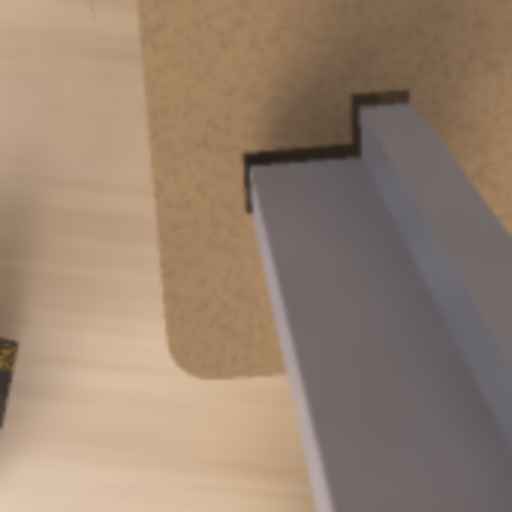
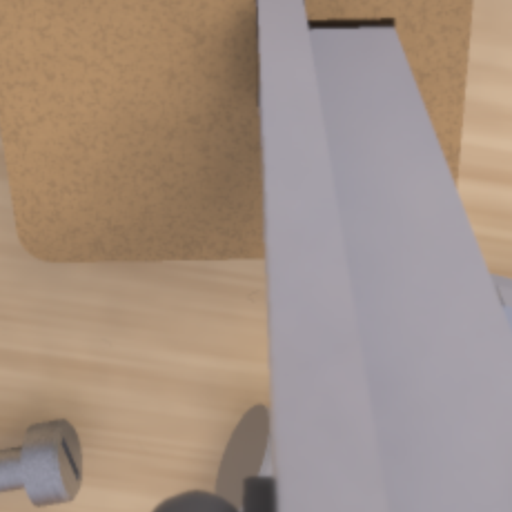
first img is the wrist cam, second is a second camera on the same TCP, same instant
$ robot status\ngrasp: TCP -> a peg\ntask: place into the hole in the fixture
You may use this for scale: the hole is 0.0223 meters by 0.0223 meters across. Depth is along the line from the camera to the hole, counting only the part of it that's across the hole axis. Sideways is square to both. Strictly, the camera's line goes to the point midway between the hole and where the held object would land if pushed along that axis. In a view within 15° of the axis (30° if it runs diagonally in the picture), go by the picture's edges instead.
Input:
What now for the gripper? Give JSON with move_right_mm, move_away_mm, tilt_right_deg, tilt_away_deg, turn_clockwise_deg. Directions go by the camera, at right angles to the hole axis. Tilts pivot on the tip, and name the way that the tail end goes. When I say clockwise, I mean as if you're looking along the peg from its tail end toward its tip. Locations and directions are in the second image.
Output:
{"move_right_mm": 0.1, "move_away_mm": 0.4, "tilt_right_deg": 0, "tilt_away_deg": 0, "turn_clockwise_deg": 0}
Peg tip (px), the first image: (331, 185)
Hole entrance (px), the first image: (327, 176)
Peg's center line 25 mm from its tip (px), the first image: (361, 257)
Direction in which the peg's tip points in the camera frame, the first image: [0.00, -0.33, 0.95]
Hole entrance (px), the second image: (325, 44)
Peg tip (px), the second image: (325, 48)
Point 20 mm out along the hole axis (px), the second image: (335, 99)
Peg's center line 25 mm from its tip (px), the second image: (339, 122)
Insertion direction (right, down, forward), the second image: [0.01, -0.44, 0.90]
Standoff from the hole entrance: 2 mm
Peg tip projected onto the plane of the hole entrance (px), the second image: (324, 42)
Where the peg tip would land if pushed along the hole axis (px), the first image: (328, 178)
